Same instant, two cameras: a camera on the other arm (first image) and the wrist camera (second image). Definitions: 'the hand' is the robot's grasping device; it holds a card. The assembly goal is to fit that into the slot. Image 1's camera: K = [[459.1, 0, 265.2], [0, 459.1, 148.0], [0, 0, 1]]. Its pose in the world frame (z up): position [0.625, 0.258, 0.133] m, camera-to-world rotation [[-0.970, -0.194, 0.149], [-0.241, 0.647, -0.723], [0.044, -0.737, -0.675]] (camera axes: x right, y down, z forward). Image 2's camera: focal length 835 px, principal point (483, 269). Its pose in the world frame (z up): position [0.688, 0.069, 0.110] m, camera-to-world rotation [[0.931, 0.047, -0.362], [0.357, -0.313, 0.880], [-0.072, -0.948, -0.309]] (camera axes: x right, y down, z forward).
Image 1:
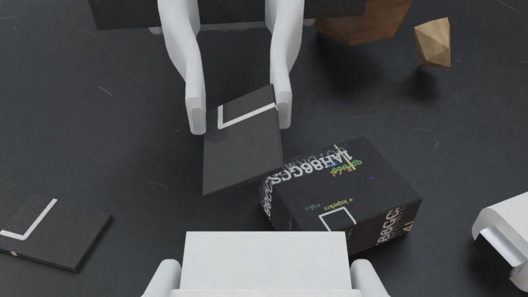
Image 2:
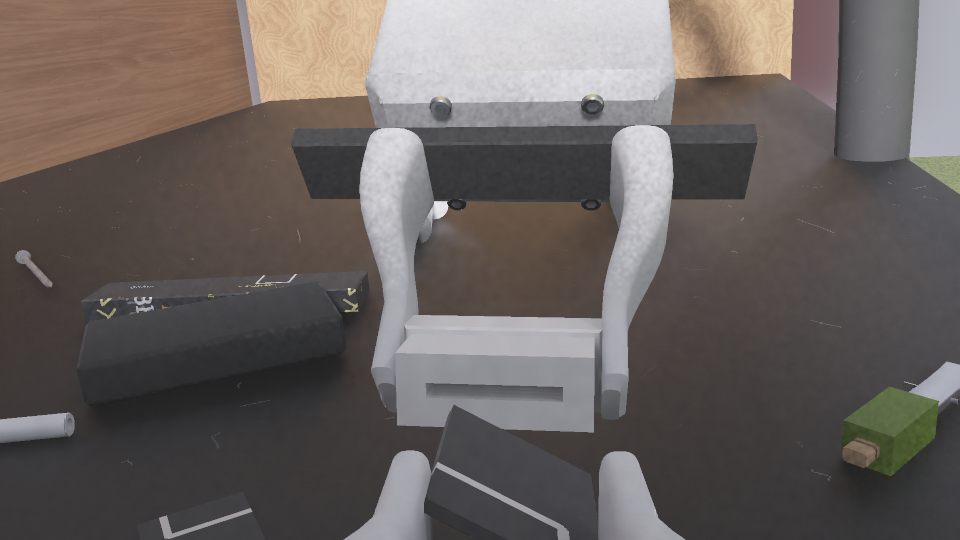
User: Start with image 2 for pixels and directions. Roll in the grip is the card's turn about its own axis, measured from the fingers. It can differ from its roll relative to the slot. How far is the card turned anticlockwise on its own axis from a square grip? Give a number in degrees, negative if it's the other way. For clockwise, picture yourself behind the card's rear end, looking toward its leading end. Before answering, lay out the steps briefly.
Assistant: Across its leading end, its midline runs from (450, 409) to (587, 479)
Square in the fingers, that would run from (442, 443) to (597, 445)
So it's rolled about 28° clockwise
Final answer: -28
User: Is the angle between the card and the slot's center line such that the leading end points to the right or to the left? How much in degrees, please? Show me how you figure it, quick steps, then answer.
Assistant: Leading end at (519, 444)
20 mm back along its center line: (516, 503)
If it were straight, that would be at (506, 502)
The difference has a component of 9.5 px to the right
At about 7.6 px/mm, that's 9.5 / 7.6 = 1.2 mm
Its rear end leans asin(1.2 / 20) = 3° that way, so its leading end points to the left
Final answer: 3 degrees left
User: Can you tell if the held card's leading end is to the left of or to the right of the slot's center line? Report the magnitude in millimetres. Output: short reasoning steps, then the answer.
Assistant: Leading end at (519, 444), slot at (493, 392)
Gap along the axis ≈ 19.1 mm
Pushed straight in, it lands at (528, 403)
Its miss has a component of 36.4 px to the right
Scale that way ≈ 5.62 px/mm
Offset = 36.4 / 5.62 = 6.5 mm
Final answer: 6.5 mm right
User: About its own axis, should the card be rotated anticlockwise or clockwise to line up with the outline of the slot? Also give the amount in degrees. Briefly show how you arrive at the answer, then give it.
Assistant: Across its leading end, its midline runs from (450, 409) to (587, 479)
Matched to the slot, that would run from (442, 443) to (597, 445)
So it's rolled about 28° clockwise
Final answer: 28 degrees anticlockwise
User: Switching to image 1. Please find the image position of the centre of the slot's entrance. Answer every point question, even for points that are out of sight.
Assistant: (265, 245)
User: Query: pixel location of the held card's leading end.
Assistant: (242, 183)
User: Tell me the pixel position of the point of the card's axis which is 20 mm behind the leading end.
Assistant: (240, 128)
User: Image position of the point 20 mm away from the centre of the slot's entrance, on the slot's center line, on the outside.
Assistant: (265, 177)
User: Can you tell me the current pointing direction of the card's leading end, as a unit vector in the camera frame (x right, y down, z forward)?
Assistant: [0.06, 0.77, -0.64]
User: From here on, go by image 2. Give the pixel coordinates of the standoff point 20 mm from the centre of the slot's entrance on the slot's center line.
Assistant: (479, 433)
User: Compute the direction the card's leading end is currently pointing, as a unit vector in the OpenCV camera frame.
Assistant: [0.06, -0.18, 0.98]
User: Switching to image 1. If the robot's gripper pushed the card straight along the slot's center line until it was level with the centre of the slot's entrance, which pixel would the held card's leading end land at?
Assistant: (239, 249)
